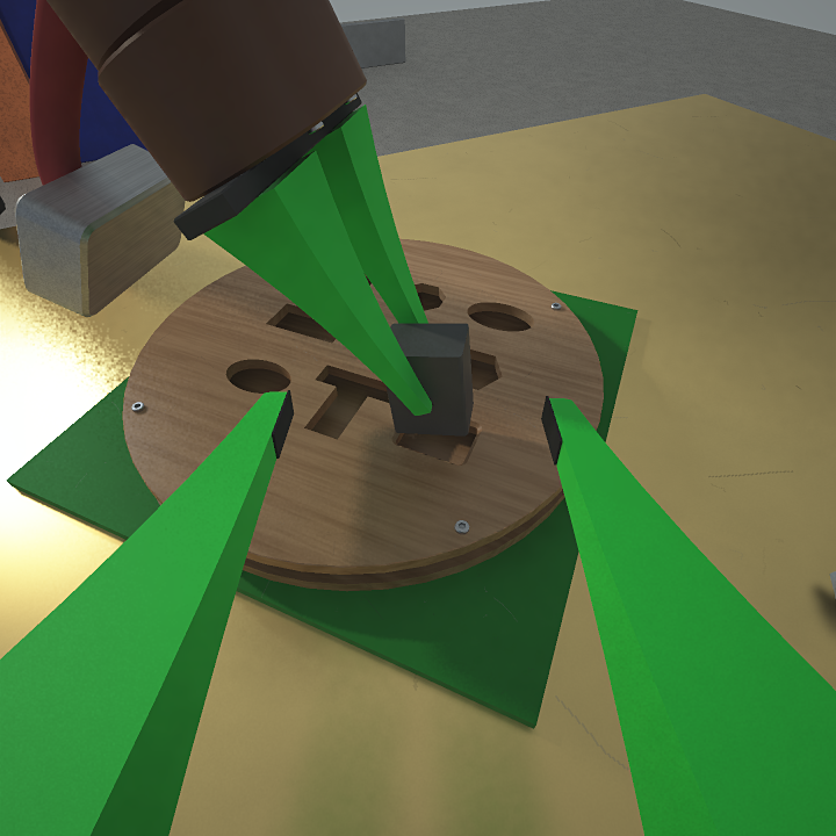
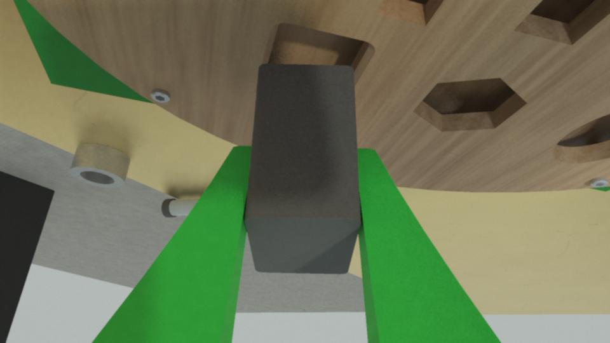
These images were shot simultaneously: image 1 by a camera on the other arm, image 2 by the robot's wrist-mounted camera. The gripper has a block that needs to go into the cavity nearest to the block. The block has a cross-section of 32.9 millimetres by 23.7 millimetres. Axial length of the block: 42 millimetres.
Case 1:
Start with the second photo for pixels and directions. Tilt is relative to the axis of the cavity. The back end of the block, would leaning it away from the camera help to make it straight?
Yes
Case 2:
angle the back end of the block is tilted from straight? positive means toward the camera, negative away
+8°
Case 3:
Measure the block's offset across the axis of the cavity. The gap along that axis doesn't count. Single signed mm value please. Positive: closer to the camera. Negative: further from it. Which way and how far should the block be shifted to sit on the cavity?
-1
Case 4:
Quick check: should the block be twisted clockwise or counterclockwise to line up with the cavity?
clockwise
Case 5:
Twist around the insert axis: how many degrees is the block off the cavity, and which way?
13°, counterclockwise
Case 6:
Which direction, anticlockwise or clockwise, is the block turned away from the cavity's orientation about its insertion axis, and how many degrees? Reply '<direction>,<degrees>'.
anticlockwise,13
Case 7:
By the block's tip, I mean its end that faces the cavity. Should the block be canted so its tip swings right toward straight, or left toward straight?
Right
